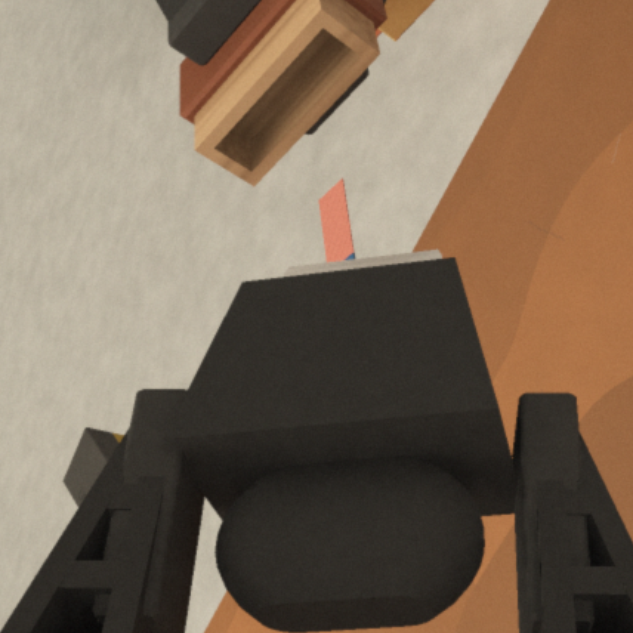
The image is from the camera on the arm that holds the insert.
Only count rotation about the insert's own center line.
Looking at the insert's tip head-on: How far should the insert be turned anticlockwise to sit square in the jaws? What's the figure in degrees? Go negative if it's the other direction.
11
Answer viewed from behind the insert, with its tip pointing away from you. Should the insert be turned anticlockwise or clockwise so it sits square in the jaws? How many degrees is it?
Clockwise, 11 deg
